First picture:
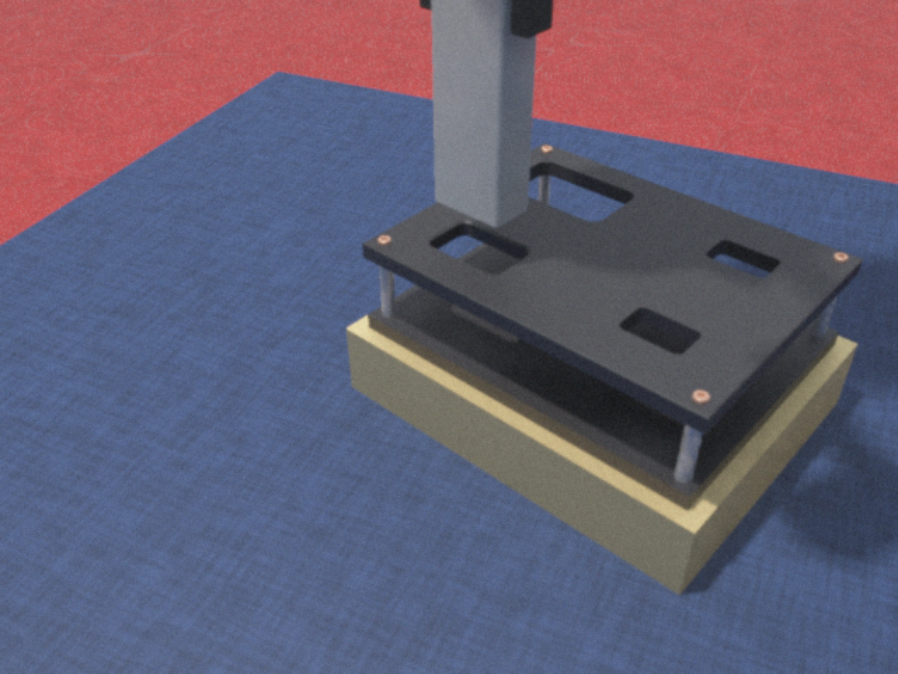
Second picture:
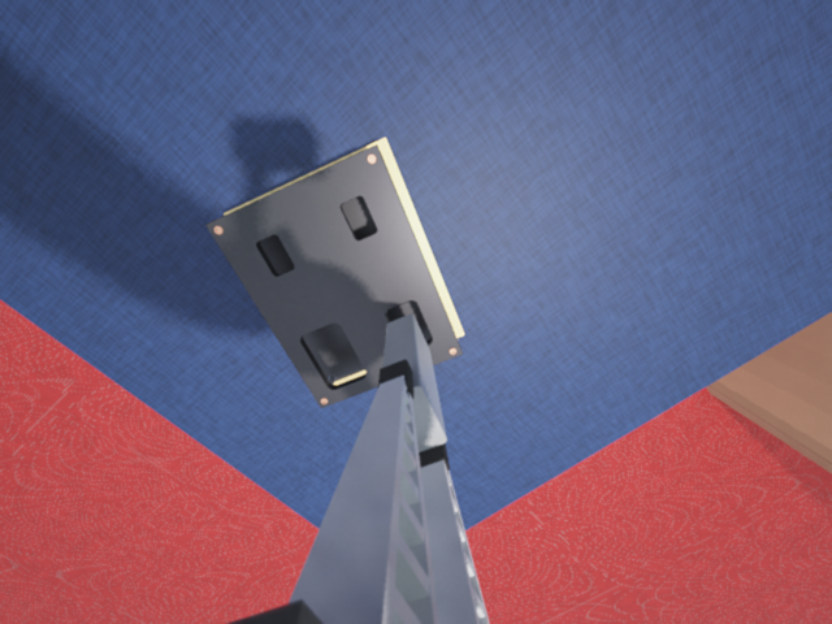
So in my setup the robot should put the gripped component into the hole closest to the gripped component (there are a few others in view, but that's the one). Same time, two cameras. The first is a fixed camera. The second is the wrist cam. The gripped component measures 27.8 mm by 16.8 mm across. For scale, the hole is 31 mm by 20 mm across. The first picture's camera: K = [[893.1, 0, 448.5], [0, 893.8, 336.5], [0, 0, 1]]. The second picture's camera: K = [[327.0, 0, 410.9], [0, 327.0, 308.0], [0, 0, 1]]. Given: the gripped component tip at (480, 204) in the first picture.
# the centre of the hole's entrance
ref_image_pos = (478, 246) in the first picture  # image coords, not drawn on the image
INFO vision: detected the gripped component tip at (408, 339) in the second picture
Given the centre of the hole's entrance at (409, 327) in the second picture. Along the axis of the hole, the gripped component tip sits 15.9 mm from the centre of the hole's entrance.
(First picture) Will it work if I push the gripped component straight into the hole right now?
Yes. It's lined up and straight, so slide it straight in.
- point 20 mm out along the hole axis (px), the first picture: (479, 193)
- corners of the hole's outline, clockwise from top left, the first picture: (425, 241), (463, 219), (532, 250), (494, 275)
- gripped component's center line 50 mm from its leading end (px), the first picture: (483, 54)
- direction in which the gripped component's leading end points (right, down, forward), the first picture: [0.01, 0.79, 0.61]
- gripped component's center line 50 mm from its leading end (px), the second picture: (412, 389)
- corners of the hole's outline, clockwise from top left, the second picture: (384, 312), (414, 299), (433, 342), (404, 353)
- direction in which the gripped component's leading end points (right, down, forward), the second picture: [-0.03, -0.34, 0.94]
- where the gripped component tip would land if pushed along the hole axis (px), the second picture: (408, 328)
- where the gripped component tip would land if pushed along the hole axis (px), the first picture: (480, 245)
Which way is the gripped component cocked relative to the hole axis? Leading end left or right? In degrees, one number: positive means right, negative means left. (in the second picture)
0
